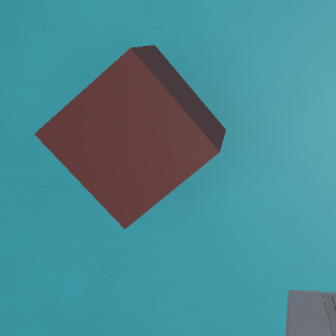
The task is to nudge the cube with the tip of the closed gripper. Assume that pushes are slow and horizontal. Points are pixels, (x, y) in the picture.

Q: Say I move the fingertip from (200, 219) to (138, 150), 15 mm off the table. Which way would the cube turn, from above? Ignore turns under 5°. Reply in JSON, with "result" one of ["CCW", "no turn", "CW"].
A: {"result": "CW"}
